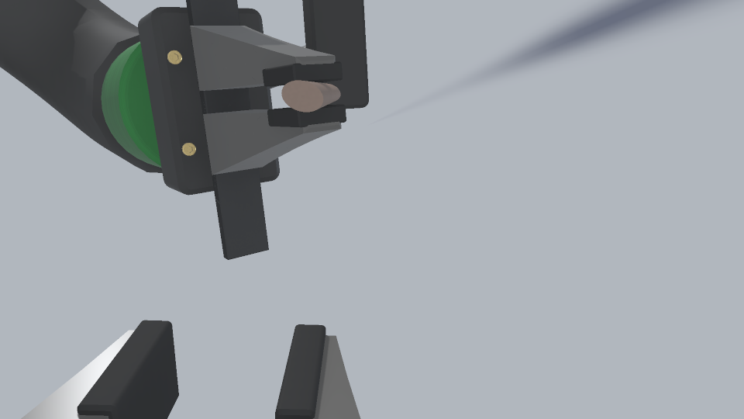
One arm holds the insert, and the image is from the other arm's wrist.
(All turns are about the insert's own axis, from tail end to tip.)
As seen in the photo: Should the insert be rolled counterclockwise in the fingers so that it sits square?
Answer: yes
